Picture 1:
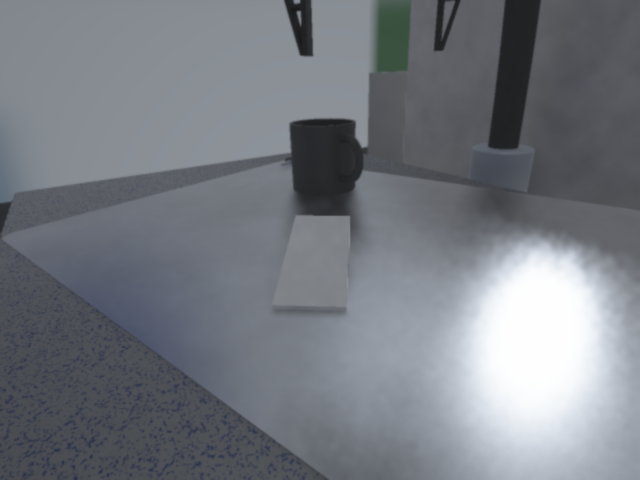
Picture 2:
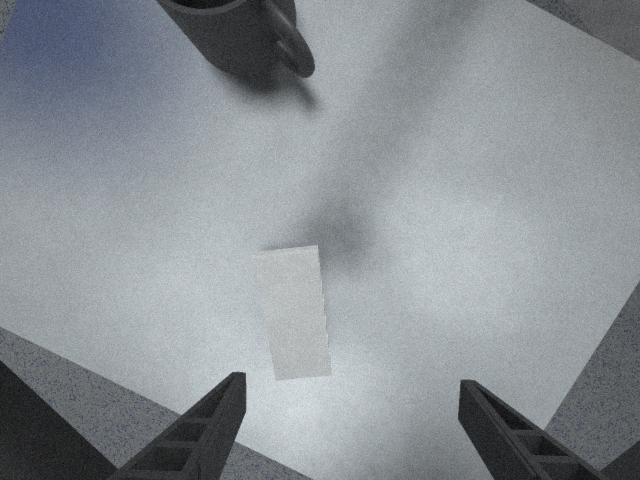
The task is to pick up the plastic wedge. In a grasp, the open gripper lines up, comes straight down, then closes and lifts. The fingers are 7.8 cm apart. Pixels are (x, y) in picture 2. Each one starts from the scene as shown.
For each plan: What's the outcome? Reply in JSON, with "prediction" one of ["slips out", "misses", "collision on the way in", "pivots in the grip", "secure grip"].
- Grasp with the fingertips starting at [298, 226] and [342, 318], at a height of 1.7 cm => {"prediction": "slips out"}
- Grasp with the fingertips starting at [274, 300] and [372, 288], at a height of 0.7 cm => {"prediction": "collision on the way in"}
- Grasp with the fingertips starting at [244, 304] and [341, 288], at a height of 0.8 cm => {"prediction": "secure grip"}
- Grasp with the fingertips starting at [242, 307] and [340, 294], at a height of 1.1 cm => {"prediction": "secure grip"}
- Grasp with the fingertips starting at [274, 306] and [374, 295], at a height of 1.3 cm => {"prediction": "collision on the way in"}
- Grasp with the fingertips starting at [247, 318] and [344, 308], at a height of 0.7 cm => {"prediction": "secure grip"}
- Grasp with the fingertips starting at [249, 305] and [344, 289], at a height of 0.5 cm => {"prediction": "secure grip"}
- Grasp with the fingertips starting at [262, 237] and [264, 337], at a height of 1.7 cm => {"prediction": "slips out"}
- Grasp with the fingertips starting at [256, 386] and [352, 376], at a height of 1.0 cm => {"prediction": "misses"}
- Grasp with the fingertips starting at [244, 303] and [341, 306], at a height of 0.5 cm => {"prediction": "secure grip"}
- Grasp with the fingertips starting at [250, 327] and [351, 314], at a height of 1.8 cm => {"prediction": "misses"}
